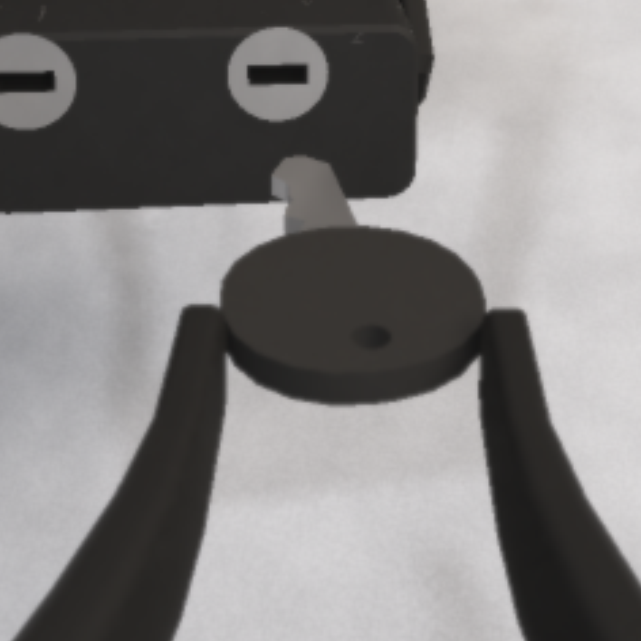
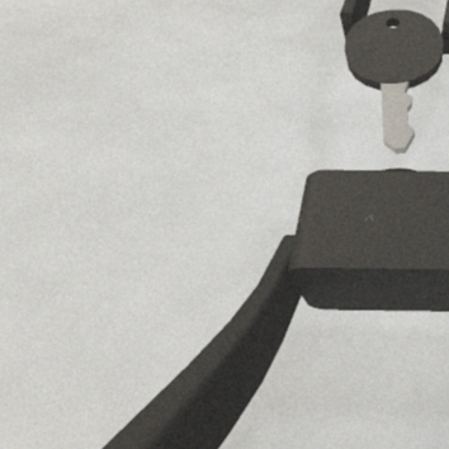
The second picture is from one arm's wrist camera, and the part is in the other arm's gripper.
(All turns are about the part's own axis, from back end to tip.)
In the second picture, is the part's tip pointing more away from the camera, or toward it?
toward
